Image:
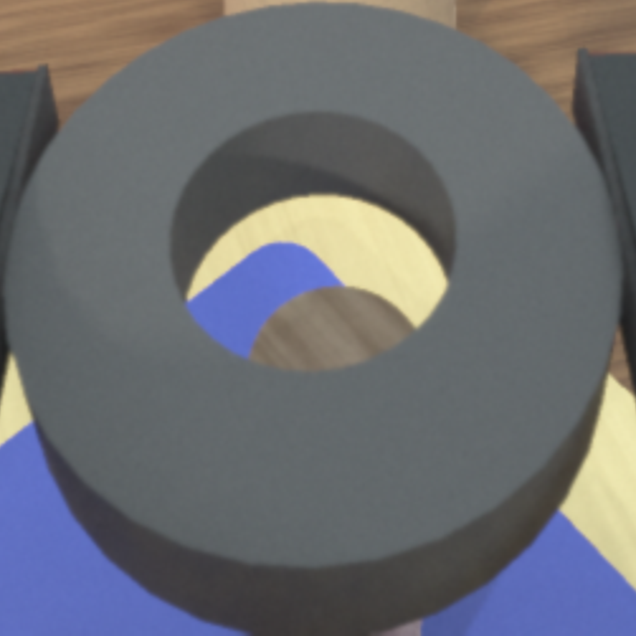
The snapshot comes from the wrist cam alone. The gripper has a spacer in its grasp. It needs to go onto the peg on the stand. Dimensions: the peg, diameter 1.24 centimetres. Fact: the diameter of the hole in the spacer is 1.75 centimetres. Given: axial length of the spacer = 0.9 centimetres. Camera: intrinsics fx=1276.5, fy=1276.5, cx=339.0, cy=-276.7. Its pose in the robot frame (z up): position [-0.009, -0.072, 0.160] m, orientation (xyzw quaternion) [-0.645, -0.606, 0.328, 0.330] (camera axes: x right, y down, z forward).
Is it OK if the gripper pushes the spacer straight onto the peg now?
Yes. It's lined up and straight, so guide it straight on.

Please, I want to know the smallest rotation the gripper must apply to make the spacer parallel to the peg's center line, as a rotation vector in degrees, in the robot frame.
[0, 0, 0]

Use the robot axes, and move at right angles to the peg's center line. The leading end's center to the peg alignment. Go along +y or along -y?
+y

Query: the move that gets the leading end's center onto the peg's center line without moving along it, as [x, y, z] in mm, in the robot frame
[0.2, 1.1, 0.0]

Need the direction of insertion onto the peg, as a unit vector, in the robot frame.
[0.00, 0.00, -1.00]

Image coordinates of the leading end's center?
(318, 313)

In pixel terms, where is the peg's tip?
(337, 370)

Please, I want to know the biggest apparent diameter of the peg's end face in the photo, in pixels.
182

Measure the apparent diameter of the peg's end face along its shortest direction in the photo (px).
178

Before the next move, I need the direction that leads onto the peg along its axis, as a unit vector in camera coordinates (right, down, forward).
[0.02, 0.82, 0.57]

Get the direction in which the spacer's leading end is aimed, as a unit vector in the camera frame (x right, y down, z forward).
[0.03, 0.82, 0.57]

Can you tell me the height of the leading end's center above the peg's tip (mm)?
6.6

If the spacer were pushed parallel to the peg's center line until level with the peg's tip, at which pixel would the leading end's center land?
(321, 368)

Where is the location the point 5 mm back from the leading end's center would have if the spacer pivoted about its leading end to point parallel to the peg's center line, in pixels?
(315, 269)
